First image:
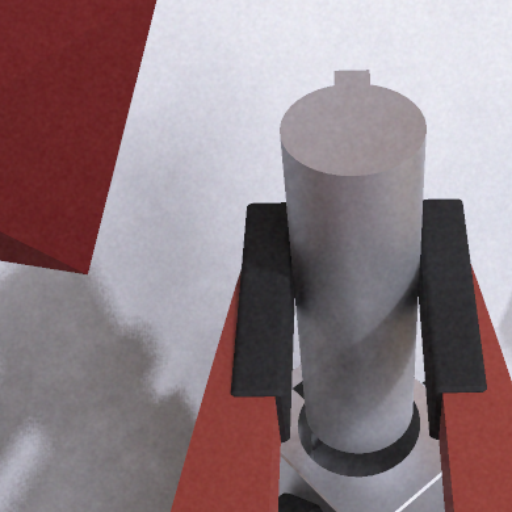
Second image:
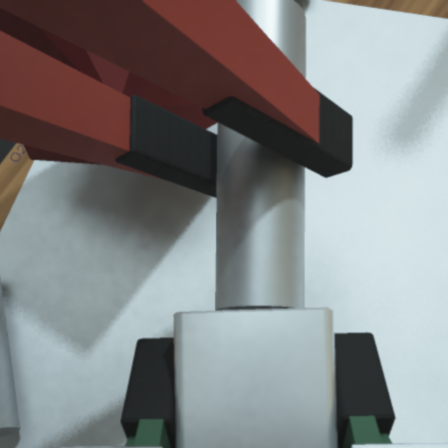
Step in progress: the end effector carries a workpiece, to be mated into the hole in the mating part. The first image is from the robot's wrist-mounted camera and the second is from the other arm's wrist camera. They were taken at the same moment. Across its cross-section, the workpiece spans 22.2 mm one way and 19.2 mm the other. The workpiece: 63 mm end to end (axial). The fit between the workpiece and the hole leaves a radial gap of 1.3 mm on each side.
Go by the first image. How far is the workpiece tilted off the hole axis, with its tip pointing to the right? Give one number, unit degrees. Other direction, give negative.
-2

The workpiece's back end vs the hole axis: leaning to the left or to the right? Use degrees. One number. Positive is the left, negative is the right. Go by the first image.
-2

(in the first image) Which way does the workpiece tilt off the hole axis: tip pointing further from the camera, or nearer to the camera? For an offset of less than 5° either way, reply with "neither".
neither

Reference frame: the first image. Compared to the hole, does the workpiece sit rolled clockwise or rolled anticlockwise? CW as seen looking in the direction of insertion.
clockwise

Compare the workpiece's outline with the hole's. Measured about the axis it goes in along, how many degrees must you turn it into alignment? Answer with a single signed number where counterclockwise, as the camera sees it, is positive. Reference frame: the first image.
+41 degrees

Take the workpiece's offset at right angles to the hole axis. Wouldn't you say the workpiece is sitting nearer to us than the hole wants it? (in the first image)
No

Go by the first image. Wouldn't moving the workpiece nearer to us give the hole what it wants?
Yes
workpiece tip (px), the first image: [359, 407]
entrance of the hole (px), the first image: [358, 422]
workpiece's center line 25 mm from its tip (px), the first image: [357, 315]
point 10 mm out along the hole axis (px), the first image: [356, 390]
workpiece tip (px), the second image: [259, 311]
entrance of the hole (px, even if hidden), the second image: [252, 318]
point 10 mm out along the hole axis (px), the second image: [251, 271]
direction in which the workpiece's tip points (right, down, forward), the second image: [-0.01, 1.00, -0.03]
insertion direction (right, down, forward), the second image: [0.02, 1.00, -0.04]
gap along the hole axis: 2 mm
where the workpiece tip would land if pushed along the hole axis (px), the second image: [259, 319]
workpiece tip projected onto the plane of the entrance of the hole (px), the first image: [359, 413]
